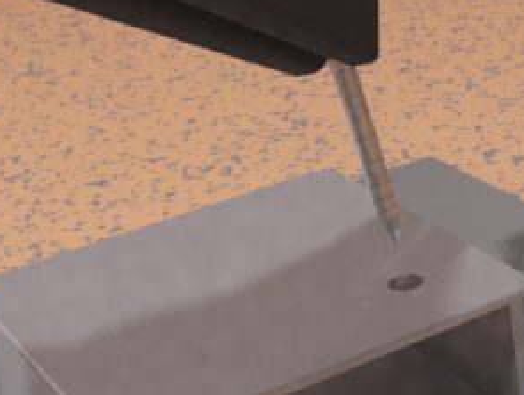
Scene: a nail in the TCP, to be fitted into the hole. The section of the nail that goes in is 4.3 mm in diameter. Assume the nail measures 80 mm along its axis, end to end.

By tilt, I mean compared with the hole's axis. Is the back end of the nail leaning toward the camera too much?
No
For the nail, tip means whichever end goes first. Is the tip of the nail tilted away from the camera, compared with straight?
No
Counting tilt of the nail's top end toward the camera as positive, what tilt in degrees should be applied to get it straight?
4°
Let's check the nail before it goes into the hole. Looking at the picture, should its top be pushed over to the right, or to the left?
Right
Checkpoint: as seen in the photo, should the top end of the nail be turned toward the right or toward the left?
right
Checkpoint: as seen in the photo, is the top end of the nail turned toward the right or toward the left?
left
